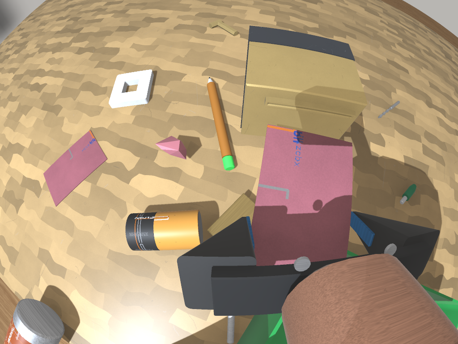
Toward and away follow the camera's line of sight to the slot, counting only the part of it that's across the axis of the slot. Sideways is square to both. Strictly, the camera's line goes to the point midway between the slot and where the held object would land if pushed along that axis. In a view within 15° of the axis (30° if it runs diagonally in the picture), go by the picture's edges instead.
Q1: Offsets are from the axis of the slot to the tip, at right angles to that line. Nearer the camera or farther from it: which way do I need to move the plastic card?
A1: Nearer the camera.
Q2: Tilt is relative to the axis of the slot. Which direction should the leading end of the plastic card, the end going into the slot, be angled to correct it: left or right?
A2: left
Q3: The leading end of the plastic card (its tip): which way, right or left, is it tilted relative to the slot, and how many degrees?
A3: Right, 6°
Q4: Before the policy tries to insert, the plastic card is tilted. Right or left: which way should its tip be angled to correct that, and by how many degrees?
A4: Left, 6 degrees
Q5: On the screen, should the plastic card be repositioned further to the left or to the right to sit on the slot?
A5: It should be repositioned further to the right.
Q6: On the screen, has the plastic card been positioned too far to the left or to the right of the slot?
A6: It has been positioned too far to the left.
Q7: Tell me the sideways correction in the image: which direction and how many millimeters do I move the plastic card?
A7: Right, 1.7 mm
